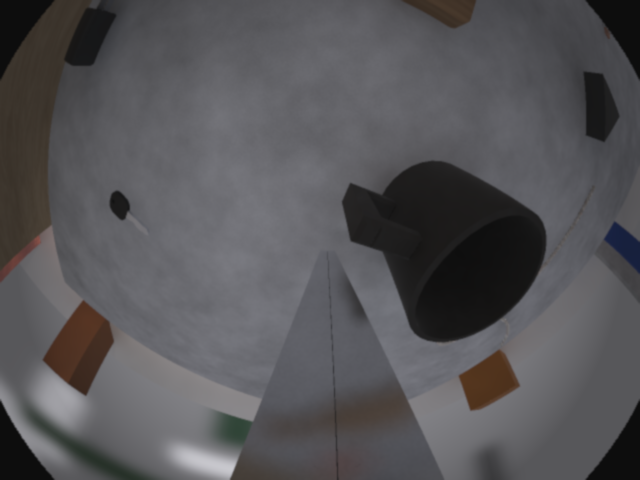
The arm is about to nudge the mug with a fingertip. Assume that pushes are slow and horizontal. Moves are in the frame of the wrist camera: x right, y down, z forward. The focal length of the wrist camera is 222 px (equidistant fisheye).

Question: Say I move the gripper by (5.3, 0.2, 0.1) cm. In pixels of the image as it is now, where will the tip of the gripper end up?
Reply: (430, 258)

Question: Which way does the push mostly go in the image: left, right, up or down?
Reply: right

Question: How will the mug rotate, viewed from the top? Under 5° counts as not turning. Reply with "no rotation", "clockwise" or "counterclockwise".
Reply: no rotation
